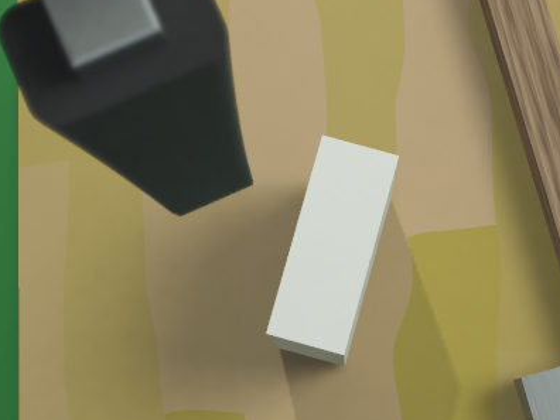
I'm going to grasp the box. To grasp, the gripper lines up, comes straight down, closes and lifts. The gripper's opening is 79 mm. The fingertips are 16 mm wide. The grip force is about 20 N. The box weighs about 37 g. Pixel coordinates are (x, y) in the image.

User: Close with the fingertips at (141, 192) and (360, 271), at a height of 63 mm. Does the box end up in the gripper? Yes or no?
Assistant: No
